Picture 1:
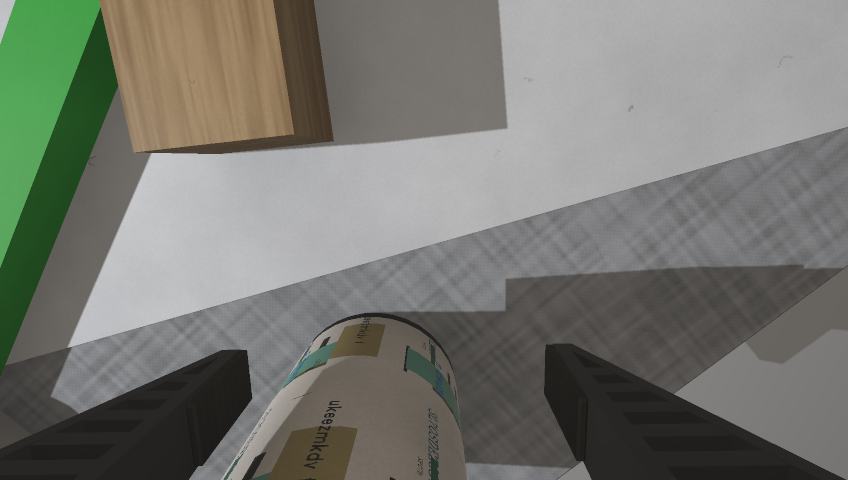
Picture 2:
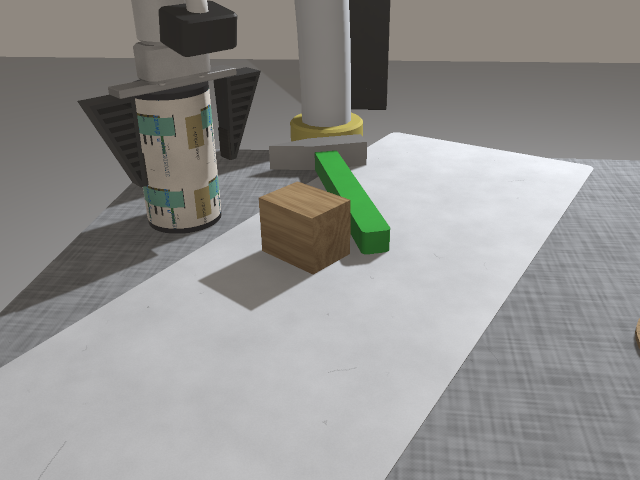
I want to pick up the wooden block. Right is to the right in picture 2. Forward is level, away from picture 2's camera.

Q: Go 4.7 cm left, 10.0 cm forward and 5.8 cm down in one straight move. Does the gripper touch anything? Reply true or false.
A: true
